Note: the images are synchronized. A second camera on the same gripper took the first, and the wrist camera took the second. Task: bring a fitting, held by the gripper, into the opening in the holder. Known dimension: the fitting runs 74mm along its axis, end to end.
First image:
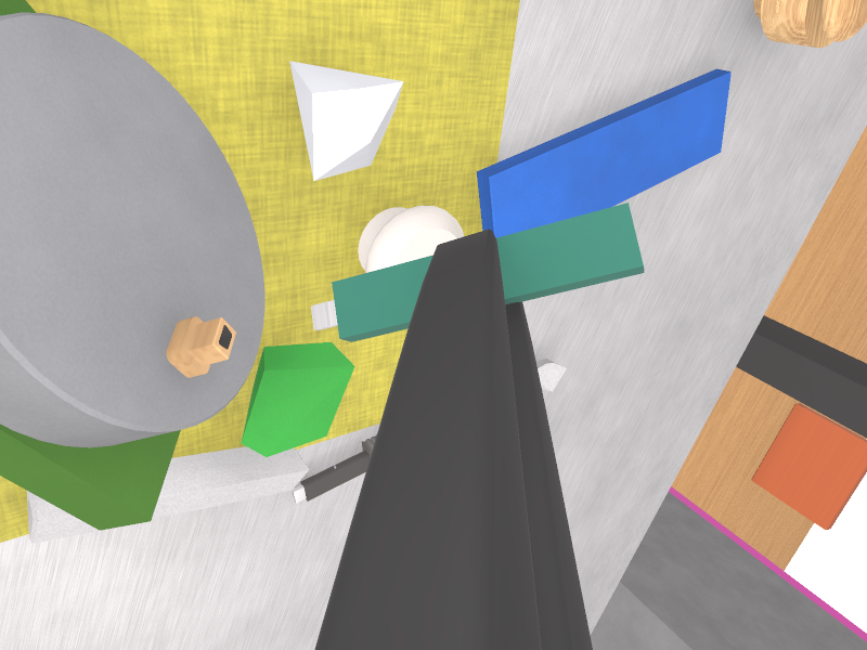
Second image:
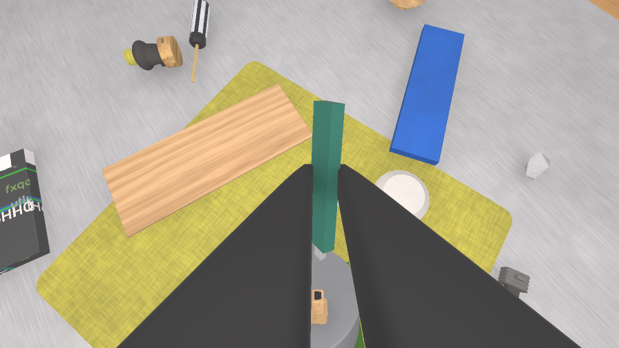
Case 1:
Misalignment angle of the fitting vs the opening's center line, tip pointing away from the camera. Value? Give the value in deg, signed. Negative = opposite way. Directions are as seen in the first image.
-1

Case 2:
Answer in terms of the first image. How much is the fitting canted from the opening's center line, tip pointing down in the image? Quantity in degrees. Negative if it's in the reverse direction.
-1

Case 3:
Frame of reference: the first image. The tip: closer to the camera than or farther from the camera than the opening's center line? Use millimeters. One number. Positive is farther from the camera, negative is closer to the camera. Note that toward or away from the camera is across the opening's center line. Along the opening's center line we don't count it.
-0.6

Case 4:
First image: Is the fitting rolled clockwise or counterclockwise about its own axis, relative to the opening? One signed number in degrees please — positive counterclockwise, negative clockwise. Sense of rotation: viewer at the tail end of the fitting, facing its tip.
+31

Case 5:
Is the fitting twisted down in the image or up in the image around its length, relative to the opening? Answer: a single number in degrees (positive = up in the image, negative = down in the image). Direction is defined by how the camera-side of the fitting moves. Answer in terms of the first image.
-31
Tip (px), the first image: (315,319)
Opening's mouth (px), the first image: (225,338)
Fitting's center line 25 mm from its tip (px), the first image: (414,294)
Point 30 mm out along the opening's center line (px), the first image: (332,308)
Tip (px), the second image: (320,256)
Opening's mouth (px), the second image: (317,295)
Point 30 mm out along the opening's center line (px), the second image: (319,246)
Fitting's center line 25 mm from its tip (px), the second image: (322,210)
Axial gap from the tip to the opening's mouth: 25.4 mm
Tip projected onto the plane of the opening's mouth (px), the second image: (319,297)
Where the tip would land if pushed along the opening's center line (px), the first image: (226,343)

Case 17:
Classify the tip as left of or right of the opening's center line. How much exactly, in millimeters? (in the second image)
0.6 mm right

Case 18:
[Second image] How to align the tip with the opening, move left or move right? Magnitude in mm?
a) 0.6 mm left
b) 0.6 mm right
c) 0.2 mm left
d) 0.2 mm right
a
